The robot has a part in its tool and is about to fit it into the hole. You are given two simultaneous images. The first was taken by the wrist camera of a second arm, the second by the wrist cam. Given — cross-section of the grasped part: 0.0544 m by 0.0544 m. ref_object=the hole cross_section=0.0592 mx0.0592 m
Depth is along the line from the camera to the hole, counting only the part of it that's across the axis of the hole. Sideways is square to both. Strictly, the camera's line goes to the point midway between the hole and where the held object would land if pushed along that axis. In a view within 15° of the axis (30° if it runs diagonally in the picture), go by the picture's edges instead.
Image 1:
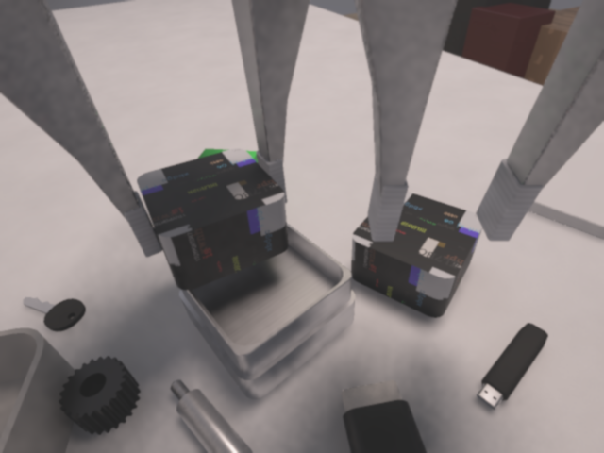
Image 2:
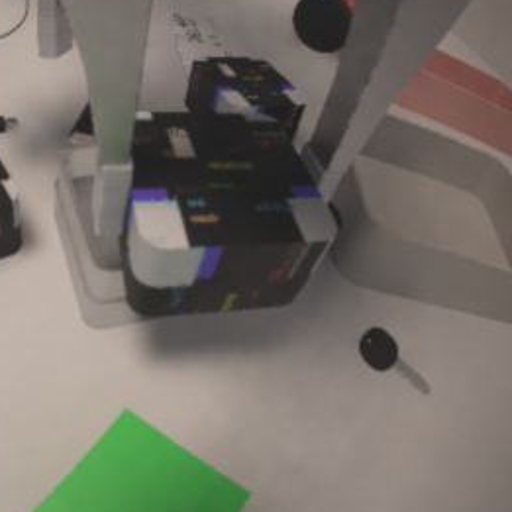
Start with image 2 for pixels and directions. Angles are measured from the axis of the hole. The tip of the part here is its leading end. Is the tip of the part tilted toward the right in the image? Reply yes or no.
yes
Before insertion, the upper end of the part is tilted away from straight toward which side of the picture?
Left
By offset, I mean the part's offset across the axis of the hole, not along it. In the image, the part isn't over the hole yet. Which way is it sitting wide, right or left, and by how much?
Right, 19.4 mm
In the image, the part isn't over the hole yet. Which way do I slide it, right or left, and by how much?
Left, 19.4 mm
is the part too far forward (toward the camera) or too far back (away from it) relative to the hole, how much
too far forward, 22.0 mm
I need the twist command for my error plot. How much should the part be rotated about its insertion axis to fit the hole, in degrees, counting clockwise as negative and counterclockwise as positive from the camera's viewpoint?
10°
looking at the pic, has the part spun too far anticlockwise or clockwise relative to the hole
clockwise
